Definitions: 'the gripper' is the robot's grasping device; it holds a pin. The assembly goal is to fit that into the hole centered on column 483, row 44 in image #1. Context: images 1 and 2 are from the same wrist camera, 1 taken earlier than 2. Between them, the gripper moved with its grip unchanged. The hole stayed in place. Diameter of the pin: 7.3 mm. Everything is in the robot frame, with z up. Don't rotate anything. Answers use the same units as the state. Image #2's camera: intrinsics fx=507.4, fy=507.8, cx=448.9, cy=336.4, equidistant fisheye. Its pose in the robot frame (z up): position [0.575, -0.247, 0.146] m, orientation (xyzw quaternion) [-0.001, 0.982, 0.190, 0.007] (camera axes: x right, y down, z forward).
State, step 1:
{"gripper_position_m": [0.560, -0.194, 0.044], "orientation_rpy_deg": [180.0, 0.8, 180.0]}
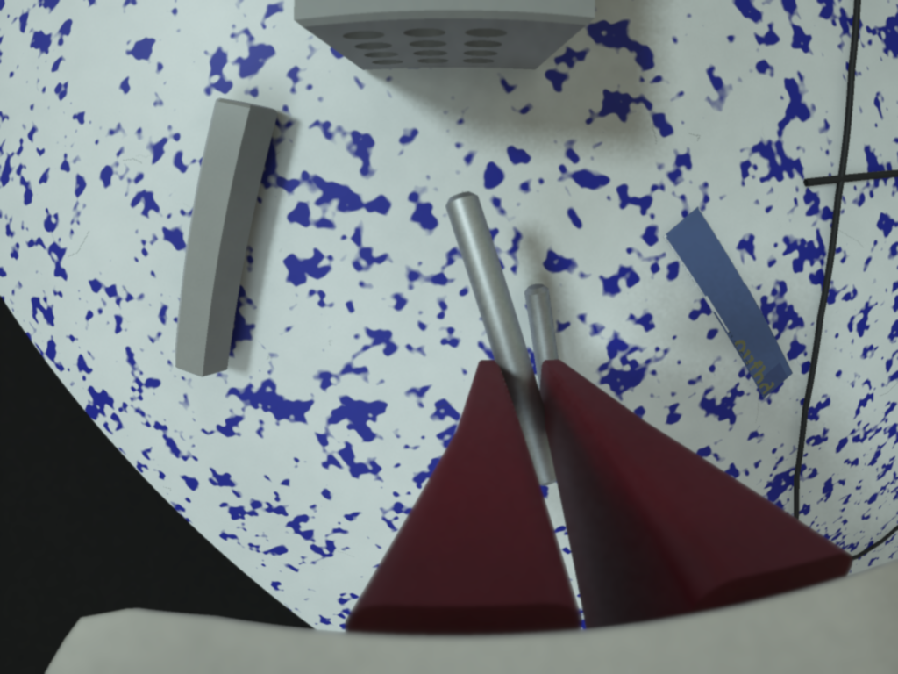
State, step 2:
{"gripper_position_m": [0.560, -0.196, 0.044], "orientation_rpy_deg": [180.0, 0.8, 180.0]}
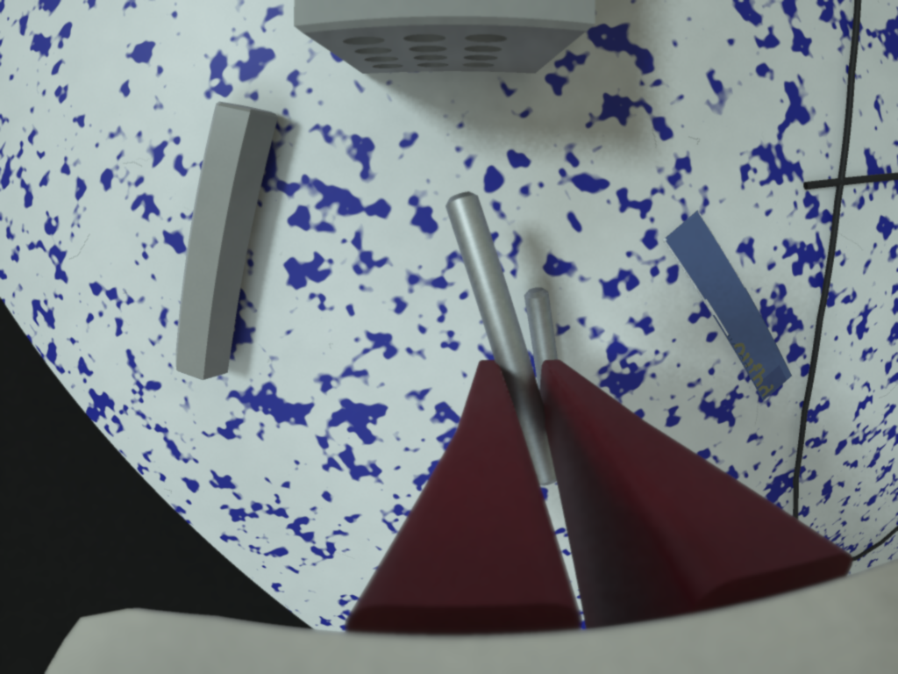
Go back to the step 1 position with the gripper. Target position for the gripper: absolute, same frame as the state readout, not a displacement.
[0.560, -0.194, 0.044]
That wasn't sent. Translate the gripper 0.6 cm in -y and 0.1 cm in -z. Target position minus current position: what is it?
[0.000, -0.006, -0.001]
